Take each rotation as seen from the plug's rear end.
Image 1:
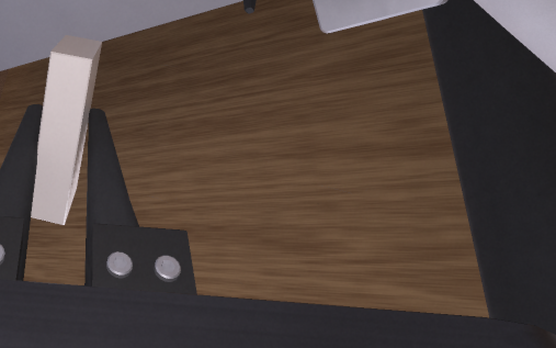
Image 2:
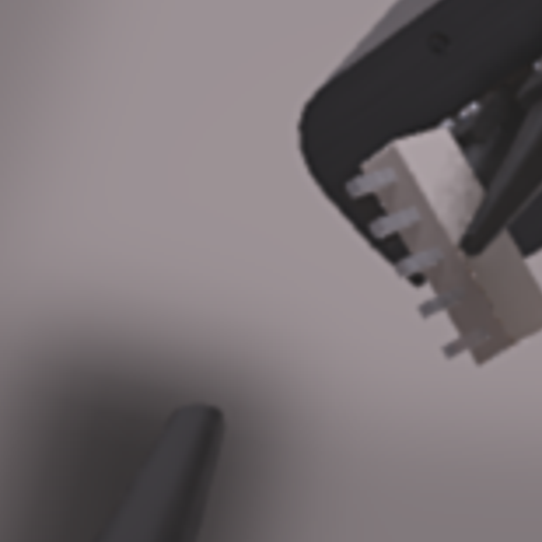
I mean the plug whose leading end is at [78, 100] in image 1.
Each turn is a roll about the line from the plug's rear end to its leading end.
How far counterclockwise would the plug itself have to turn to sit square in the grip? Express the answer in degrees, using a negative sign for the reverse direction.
+5
